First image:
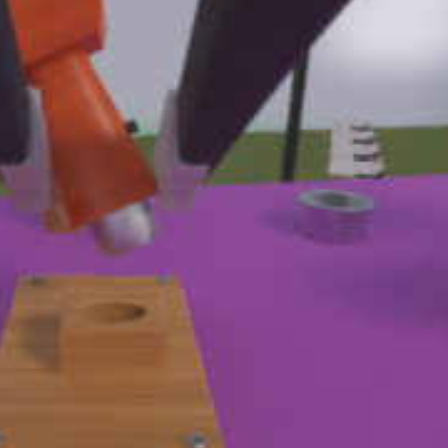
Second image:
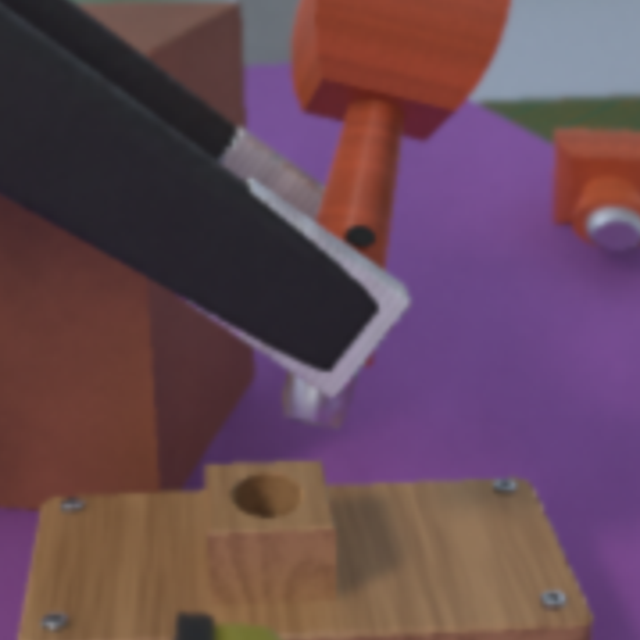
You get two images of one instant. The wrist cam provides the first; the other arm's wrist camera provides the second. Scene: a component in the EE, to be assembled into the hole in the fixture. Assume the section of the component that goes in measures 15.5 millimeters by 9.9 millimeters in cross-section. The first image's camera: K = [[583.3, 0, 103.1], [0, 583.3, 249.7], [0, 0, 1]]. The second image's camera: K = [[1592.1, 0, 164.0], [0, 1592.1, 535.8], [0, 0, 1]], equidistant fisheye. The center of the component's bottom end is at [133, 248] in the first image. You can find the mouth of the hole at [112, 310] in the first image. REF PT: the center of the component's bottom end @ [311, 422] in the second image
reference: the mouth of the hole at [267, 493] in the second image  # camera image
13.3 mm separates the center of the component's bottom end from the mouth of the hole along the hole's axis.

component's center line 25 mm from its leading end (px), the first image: [91, 150]
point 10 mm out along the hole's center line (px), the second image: [265, 432]
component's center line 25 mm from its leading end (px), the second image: [347, 254]
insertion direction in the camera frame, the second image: [0.05, 0.89, 0.45]
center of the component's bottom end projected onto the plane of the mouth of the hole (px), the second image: [312, 505]
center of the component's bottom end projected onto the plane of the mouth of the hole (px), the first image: [131, 298]
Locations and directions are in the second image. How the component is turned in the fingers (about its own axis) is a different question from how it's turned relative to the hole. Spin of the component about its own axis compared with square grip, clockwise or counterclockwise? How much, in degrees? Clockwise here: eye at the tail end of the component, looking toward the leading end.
3 degrees clockwise
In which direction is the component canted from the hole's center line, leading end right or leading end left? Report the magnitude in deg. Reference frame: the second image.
13 degrees left
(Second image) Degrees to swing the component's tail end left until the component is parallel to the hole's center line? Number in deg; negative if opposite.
+13
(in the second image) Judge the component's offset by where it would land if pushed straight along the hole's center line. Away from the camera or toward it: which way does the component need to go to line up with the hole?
away
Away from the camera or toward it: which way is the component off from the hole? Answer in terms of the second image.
toward
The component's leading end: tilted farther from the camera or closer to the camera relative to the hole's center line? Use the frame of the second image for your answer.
closer
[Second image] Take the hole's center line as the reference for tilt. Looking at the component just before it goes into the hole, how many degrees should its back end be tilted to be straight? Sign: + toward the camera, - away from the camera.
+25°
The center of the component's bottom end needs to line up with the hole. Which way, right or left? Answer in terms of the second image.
left
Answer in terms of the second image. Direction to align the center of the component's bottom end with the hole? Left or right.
left
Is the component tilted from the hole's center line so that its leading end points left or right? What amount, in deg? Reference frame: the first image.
24 degrees right
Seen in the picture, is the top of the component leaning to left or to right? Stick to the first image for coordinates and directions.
left
